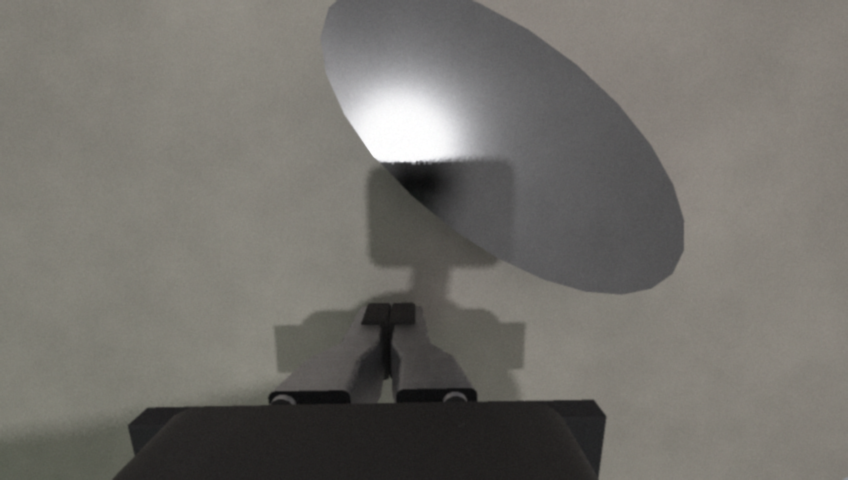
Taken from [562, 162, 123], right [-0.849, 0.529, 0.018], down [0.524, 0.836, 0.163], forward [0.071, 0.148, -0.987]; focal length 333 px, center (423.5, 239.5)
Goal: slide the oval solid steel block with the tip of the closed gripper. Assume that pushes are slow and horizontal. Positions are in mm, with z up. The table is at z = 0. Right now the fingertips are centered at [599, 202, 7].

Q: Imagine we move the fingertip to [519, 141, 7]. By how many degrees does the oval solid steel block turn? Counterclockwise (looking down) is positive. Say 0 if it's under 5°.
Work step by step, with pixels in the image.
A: The push goes from [392, 329] to [496, 55].
In the image, it goes mostly up.
The center of mass is at [506, 152].
The push's line passes left of the center of mass.
Pushing up, left of the center of mass, turns it clockwise.
Answer: -44
